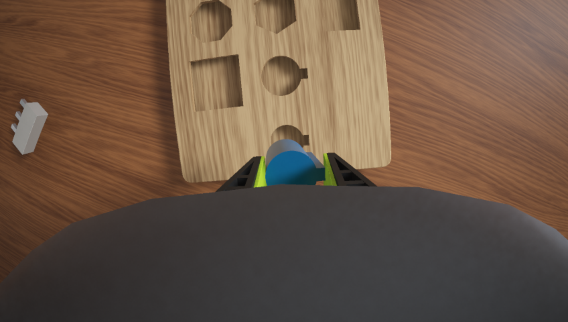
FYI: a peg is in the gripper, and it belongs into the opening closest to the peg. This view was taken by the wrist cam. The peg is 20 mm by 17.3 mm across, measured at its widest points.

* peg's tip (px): (285, 158)
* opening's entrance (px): (286, 141)
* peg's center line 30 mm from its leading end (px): (291, 174)
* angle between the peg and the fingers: 11°
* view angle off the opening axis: 8°
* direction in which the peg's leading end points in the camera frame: [-0.05, -0.18, 0.98]
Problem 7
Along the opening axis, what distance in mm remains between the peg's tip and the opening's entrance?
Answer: Unclear from nearly end-on: about 30 to 47 mm. A side view would help.
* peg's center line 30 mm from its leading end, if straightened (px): (283, 175)
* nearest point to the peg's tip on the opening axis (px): (285, 152)
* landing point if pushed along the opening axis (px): (287, 146)
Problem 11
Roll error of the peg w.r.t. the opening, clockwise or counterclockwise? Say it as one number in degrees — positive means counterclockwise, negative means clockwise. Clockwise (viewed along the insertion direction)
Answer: -2
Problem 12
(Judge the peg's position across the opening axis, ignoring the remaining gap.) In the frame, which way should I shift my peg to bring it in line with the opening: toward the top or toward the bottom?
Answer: top
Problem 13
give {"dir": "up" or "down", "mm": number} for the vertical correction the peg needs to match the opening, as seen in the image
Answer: {"dir": "up", "mm": 2.6}
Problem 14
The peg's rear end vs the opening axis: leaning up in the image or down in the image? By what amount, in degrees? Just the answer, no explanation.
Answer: up, 1°
